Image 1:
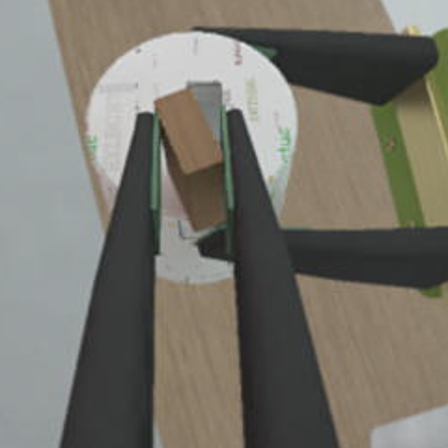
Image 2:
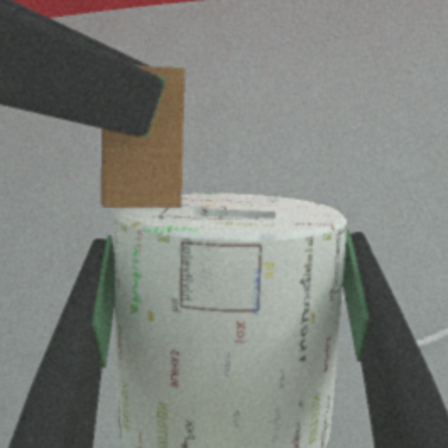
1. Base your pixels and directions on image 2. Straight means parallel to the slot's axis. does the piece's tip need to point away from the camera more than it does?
yes
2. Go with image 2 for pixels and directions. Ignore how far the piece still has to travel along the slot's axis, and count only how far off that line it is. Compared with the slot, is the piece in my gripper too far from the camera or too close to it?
It's too far from the camera.
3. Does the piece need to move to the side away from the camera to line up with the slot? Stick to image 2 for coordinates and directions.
No
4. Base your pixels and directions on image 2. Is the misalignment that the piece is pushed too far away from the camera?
Yes
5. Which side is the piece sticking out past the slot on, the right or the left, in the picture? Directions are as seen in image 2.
left
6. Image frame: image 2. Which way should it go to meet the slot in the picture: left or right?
Right
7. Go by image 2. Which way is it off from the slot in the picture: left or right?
Left
